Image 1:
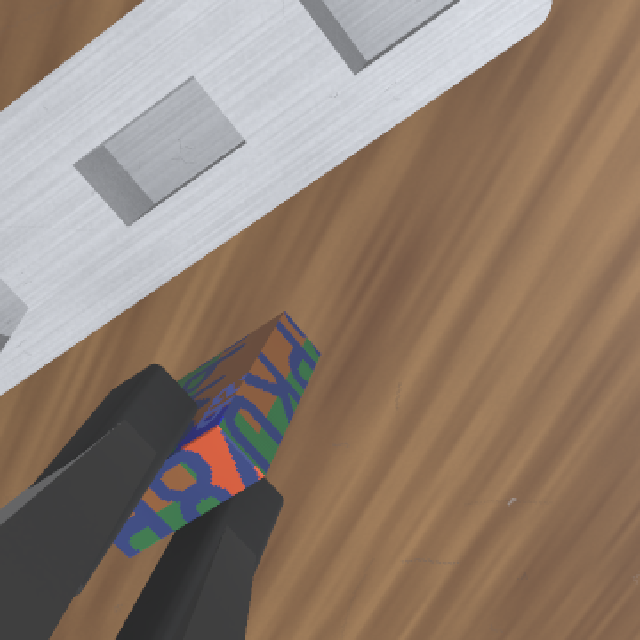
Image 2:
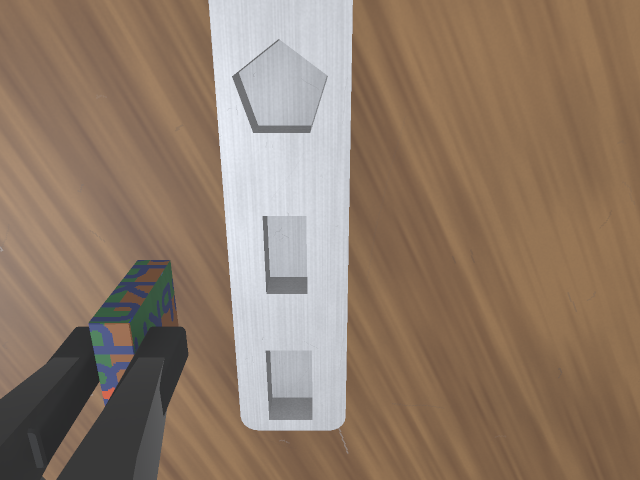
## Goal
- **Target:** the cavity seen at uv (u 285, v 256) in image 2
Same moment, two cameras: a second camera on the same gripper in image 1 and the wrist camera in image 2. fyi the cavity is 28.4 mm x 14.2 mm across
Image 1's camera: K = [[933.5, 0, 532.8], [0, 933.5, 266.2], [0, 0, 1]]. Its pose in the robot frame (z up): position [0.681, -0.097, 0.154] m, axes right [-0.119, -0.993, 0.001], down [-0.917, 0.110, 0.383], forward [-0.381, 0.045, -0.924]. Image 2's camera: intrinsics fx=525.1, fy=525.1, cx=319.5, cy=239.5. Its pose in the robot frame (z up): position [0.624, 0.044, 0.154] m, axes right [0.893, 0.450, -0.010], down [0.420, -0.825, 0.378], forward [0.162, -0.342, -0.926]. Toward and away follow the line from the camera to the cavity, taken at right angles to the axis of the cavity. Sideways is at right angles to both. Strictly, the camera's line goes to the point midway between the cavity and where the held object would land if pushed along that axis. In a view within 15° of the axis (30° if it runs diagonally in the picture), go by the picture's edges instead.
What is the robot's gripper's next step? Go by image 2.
Move the gripped piece 31.5 mm to the right and 14.2 mm nearer to the camera. Then push it straight in.
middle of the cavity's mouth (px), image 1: [159, 153]
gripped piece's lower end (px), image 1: [247, 368]
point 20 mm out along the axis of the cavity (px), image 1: [112, 188]
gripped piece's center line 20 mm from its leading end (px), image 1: [206, 435]
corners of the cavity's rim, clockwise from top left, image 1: [72, 164], [192, 75], [246, 142], [127, 227]
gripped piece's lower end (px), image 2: [159, 296]
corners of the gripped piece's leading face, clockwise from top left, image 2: [137, 259], [170, 259], [179, 331], [148, 331]
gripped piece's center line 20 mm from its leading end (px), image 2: [136, 334]
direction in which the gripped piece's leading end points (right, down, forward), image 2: [0.00, -0.38, 0.93]
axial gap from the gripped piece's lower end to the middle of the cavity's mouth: 26.9 mm
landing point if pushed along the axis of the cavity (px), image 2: [182, 258]
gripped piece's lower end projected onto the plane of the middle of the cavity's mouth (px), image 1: [287, 299]
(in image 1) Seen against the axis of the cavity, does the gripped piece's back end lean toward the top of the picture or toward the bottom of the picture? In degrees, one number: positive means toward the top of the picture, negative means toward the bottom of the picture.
0.3
